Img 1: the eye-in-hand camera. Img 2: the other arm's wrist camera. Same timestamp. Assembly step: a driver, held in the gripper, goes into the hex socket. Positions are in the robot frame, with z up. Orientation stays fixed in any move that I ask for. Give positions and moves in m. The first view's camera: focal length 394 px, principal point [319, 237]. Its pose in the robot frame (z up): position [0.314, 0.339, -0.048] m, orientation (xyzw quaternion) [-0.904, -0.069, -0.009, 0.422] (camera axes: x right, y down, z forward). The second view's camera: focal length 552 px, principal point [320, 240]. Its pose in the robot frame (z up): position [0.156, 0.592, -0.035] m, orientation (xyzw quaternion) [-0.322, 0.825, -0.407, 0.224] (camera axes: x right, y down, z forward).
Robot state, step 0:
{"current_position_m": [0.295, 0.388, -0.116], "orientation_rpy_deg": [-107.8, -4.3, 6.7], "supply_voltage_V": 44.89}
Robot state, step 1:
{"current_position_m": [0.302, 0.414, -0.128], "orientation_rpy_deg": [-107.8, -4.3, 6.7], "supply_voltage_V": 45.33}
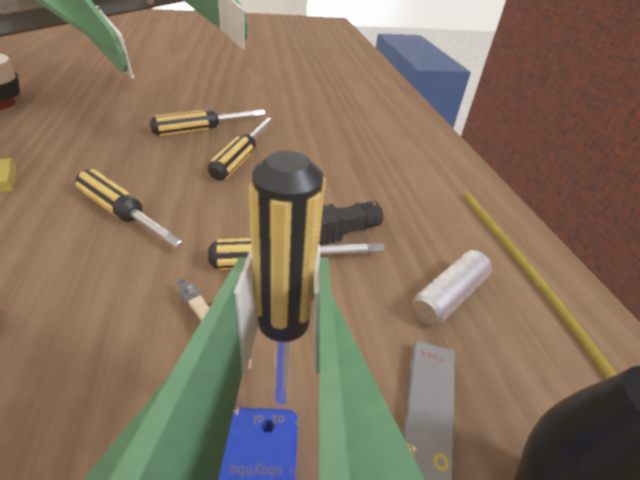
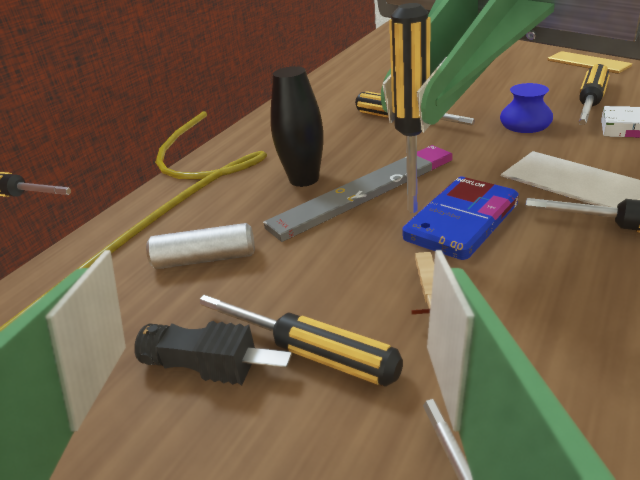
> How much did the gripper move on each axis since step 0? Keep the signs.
[0.007, 0.026, -0.012]

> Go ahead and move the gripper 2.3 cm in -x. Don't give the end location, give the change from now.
[-0.023, 0.000, 0.000]

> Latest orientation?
[-107.8, -4.3, 6.7]

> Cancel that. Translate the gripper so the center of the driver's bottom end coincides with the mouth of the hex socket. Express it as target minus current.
[-0.004, -0.006, -0.010]
